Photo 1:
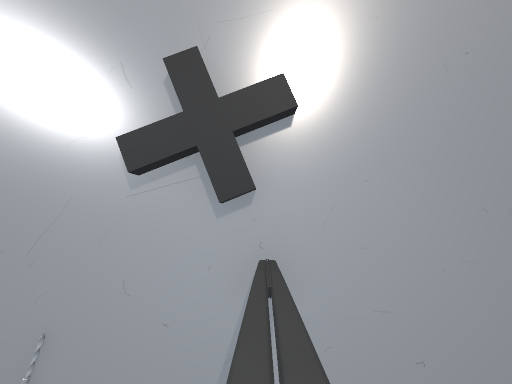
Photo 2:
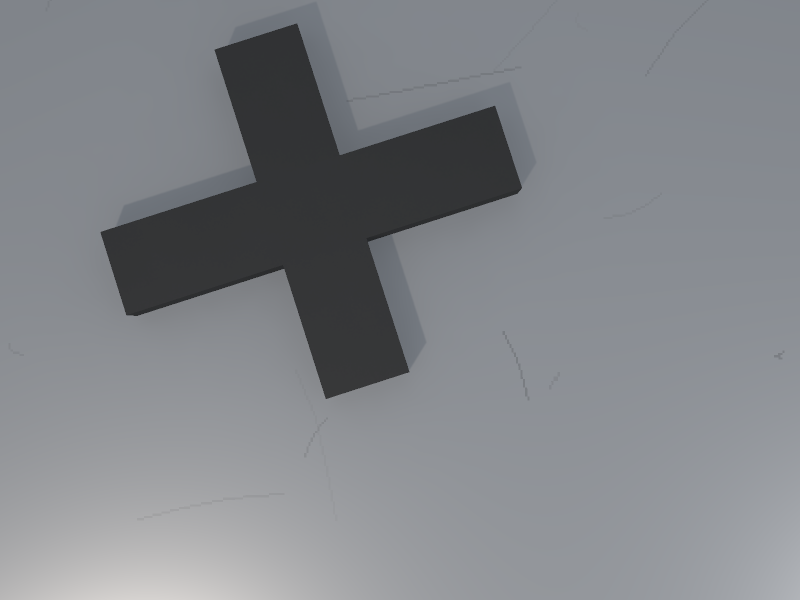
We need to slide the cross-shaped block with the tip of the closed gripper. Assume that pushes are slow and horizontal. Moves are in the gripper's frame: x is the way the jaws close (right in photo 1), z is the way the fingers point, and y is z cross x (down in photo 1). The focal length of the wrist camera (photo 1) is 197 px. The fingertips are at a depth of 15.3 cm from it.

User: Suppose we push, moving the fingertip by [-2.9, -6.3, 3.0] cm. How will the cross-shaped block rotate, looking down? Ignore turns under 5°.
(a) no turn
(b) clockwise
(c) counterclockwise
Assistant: a
